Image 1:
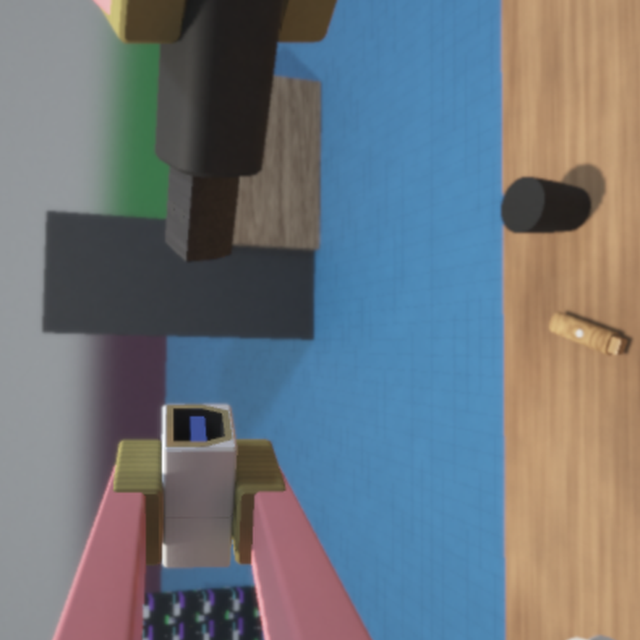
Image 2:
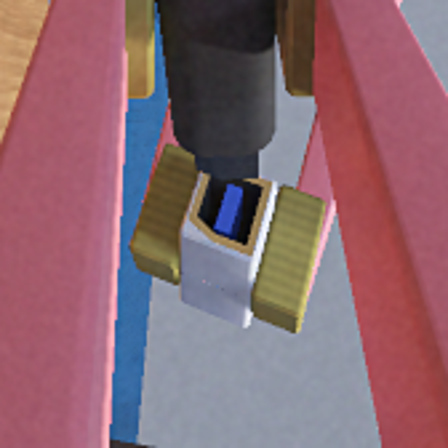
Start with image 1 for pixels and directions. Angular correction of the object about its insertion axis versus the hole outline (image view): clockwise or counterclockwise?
clockwise

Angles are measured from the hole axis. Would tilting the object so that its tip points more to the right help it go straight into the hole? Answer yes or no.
yes

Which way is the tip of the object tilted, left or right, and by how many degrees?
Left, 3 degrees

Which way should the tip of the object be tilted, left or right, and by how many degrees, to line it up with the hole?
Right, 3 degrees

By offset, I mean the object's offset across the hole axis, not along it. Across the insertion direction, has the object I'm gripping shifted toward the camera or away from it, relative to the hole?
It has shifted away from the camera.

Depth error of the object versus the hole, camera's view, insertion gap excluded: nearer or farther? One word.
farther
